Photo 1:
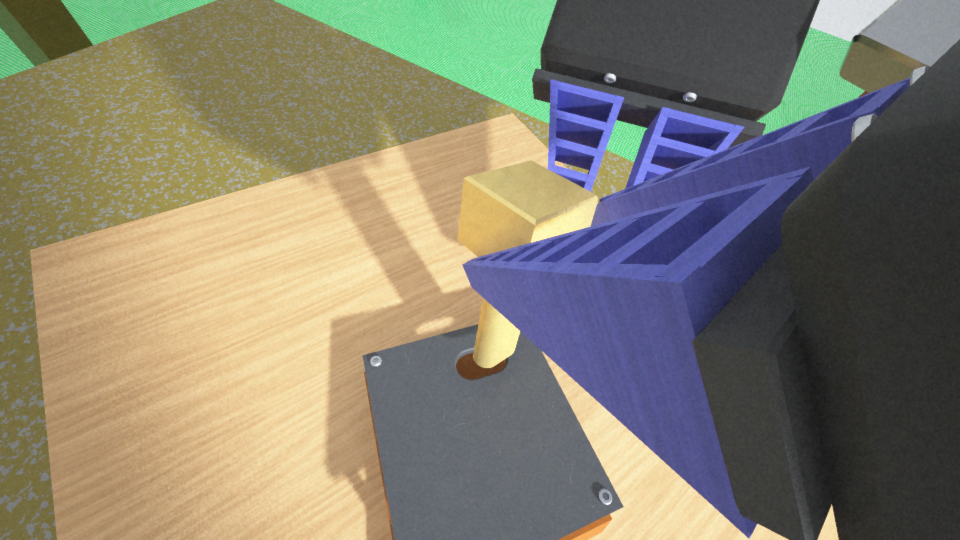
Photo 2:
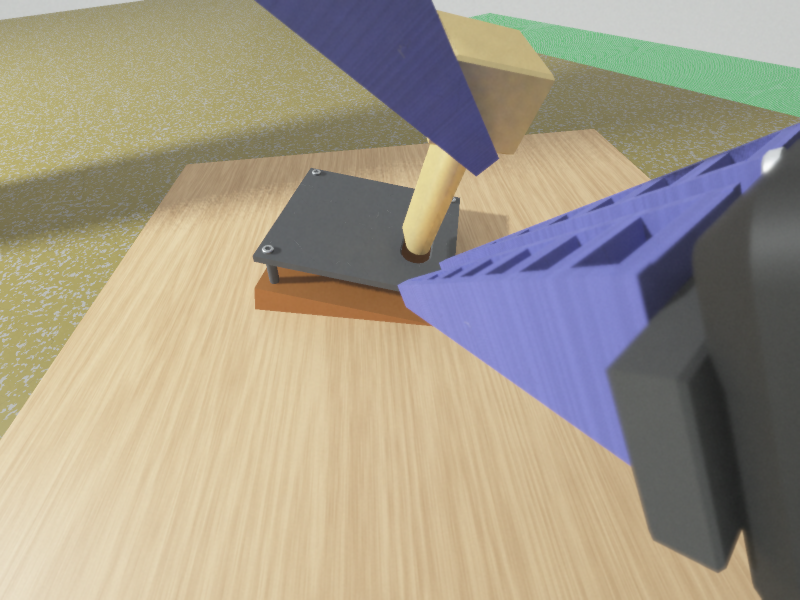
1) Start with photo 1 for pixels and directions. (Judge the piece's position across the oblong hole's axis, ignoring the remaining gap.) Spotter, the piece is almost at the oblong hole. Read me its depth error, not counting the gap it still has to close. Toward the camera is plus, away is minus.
-1.4 mm

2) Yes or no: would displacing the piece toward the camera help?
Yes

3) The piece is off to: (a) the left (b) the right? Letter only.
b

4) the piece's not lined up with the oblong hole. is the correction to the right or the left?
to the left

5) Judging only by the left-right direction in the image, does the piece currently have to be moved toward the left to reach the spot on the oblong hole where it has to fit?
Yes

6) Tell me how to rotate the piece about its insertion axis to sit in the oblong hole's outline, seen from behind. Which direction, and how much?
Clockwise, 19 degrees

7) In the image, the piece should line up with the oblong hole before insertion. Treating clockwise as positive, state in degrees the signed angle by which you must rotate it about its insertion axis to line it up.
+19°

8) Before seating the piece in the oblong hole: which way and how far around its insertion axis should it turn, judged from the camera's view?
clockwise 19°

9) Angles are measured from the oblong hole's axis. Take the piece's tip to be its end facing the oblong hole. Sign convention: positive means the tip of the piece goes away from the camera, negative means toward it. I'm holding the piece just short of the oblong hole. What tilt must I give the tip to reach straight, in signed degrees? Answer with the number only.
9

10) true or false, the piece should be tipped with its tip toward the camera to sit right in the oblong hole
false
